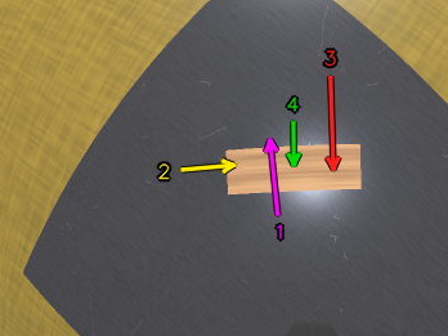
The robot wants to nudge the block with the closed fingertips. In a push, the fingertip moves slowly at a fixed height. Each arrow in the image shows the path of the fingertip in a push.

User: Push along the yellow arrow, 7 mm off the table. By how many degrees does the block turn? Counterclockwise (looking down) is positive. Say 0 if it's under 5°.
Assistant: 0
